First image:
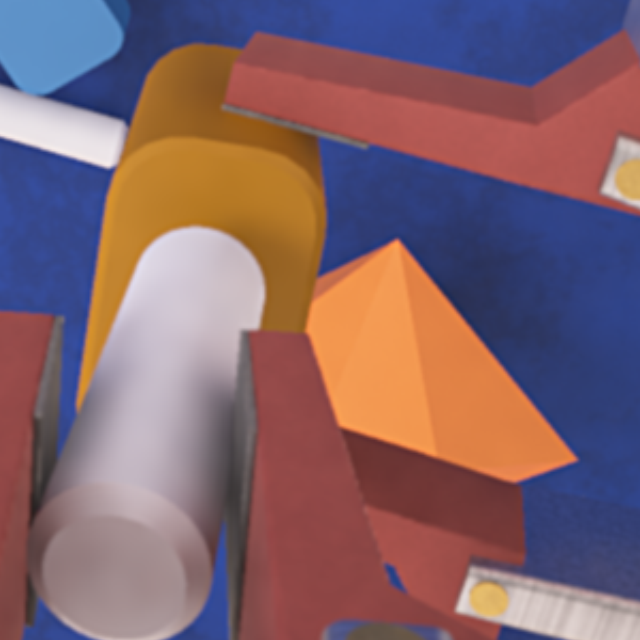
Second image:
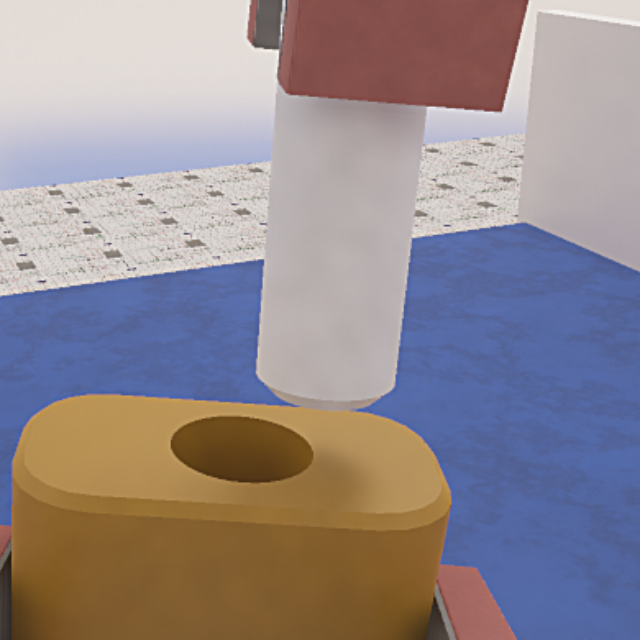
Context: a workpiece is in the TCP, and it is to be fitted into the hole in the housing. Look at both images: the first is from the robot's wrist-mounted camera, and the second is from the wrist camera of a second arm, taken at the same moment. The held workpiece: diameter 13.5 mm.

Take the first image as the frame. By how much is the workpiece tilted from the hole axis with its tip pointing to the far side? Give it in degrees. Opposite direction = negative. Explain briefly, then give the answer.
If it were straight, the workpiece would be seen about 24° from end-on
It's seen about 25° from end-on
Its rear end leans 25 - 24 = 1° to the far side, so its tip points to the near side
=> -1

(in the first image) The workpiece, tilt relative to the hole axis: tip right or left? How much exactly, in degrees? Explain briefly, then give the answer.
Tip at (201,281)
50 mm back along its center line: (115,571)
If it were straight, that would be at (165,566)
The difference has a component of 49.0 px left
At about 14.25 px/mm, that's 49.0 / 14.25 = 3.4 mm
Its rear end leans asin(3.4 / 50) = 4° that way, so its tip points right
=> 4° right

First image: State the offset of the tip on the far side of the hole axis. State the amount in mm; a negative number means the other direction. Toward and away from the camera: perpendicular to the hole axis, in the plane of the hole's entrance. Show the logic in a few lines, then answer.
The first image: tip at (201,281), hole at (194,318)
The second image: tip at (323,391), hole at (241,447)
Let g be the gap along the axis, d the offset away from the first image's camera, and s the offset to the right in the first image
s ≈ 0.2 mm
In the first image it looks -3.9 mm out along the axis: 0.42 g + 0.91 d = -3.9
In the second image it looks 6.3 mm out along the axis: 0.89 g - 0.06 d - 0.45 s = 6.3
Solving: g = 6.7 mm, d = -7.4 mm
=> -7.4

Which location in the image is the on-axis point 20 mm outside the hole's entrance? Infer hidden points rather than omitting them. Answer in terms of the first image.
(183,406)

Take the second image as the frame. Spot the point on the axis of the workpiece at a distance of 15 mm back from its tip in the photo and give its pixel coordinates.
(337,241)

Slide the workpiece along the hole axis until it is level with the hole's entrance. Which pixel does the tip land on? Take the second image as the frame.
(315,451)

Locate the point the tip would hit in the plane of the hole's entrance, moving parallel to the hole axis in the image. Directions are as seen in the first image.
(204,257)

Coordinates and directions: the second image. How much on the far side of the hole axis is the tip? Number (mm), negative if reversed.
1.0

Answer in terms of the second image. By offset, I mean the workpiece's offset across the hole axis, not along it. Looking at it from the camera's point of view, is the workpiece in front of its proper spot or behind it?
behind
